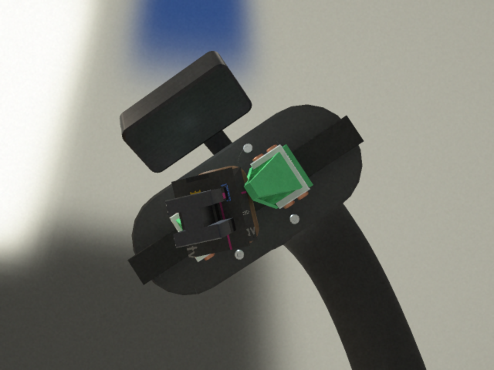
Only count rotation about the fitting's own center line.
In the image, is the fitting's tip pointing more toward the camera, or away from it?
Toward
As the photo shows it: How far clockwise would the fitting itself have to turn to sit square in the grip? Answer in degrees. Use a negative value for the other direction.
-20
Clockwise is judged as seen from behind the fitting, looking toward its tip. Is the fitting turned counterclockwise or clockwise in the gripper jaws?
Counterclockwise
